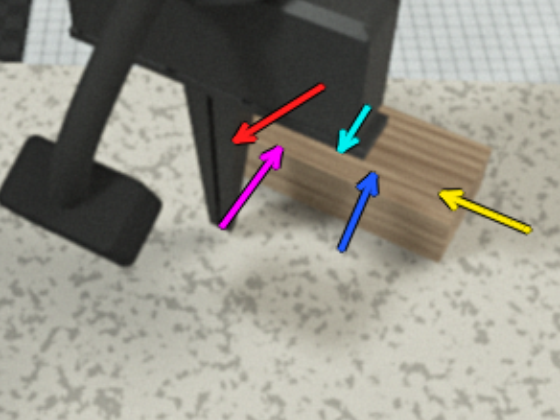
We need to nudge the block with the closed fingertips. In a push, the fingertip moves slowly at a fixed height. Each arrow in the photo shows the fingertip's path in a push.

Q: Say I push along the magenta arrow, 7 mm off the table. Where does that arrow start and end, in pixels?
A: From (222, 225) to (278, 149)

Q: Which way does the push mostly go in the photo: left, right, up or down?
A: up

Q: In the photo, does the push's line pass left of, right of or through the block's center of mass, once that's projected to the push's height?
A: Left of it

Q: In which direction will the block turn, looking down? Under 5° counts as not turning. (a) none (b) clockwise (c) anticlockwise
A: b
